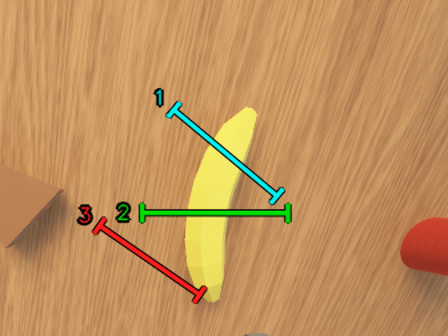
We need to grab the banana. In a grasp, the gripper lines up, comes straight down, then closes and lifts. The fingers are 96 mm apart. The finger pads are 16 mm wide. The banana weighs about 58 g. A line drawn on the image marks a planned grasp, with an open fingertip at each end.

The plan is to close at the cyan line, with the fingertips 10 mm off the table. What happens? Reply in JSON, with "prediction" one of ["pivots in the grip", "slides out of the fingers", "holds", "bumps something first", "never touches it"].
{"prediction": "holds"}
